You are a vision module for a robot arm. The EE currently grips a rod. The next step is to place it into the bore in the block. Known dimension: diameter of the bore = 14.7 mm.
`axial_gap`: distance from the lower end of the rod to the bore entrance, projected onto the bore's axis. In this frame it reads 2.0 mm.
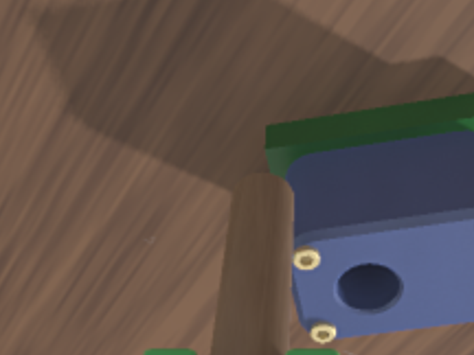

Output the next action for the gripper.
Shift the rod 22.3 mm right and 28.6 mm away from the camera. Then guide it straight in.
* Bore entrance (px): (368, 289)
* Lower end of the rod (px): (263, 198)
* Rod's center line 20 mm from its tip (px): (257, 260)
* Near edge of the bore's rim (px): (368, 265)
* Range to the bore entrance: 18.5 cm
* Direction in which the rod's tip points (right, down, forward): [0.02, -0.62, 0.78]
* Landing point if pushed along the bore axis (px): (263, 192)
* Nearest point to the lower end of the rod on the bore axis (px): (368, 295)
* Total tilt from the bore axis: 1.0°
